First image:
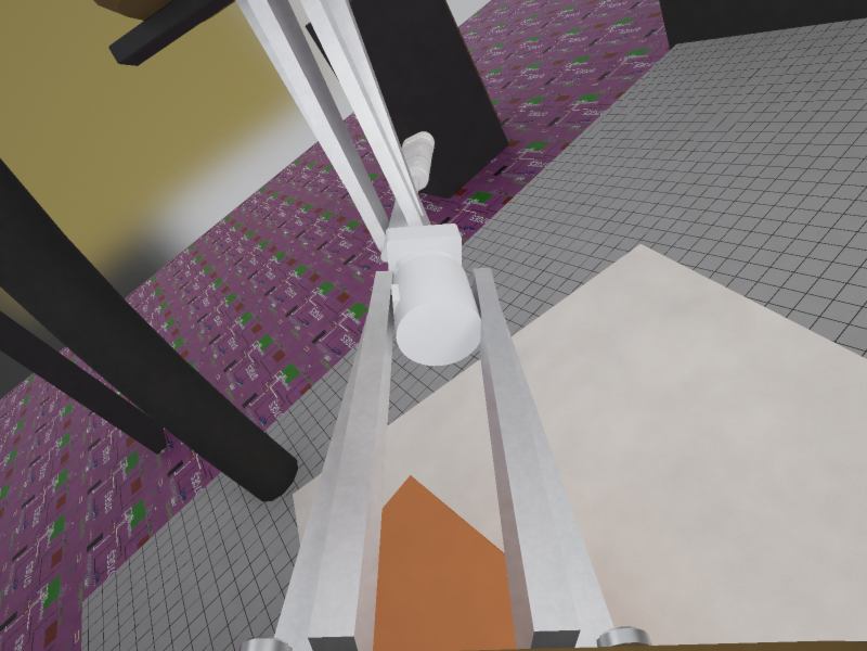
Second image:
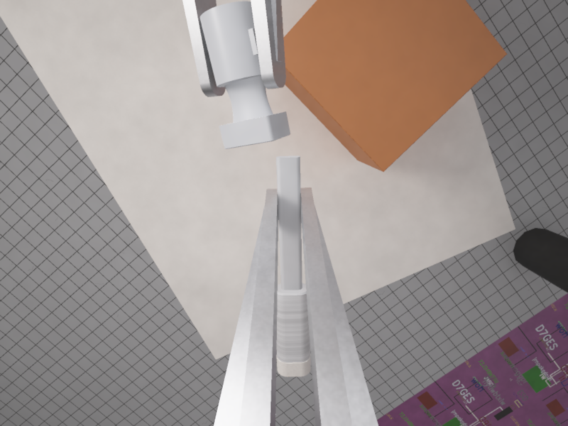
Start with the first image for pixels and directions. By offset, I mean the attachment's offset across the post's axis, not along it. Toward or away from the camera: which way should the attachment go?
Away from the camera
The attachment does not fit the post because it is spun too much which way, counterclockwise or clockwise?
clockwise
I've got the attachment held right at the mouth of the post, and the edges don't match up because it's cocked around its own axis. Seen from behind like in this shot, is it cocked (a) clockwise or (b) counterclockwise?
a
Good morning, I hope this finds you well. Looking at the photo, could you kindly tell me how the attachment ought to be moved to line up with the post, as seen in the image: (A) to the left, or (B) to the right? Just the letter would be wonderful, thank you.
A
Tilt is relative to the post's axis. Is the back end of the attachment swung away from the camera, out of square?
No
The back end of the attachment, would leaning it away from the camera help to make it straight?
Yes
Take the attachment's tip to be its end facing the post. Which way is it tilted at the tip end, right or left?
left
